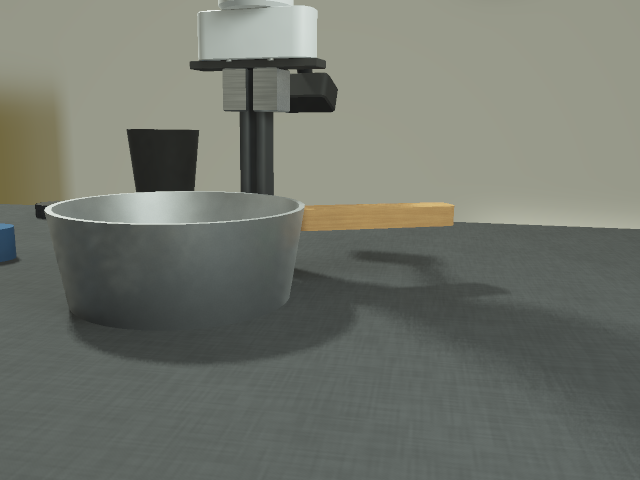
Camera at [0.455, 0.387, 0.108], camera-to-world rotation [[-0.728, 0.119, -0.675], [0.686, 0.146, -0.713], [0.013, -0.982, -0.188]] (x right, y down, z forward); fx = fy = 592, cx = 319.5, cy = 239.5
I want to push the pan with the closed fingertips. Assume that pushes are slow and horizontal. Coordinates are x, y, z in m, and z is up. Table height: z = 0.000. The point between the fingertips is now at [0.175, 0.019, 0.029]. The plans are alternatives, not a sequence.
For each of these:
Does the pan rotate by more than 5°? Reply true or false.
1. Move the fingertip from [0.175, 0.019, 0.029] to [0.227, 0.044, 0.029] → false
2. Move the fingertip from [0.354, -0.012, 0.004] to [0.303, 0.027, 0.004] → false
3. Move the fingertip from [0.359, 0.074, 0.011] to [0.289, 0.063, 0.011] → false
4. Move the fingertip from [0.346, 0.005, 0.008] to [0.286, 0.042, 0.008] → false
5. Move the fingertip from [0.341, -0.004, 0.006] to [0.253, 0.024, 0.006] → true
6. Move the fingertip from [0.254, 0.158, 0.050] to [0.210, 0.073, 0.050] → true
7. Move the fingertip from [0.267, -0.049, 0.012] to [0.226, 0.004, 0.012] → true
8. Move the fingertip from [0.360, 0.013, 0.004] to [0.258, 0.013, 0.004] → true
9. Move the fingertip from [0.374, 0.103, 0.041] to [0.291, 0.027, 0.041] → true
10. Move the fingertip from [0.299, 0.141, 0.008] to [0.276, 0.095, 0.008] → false
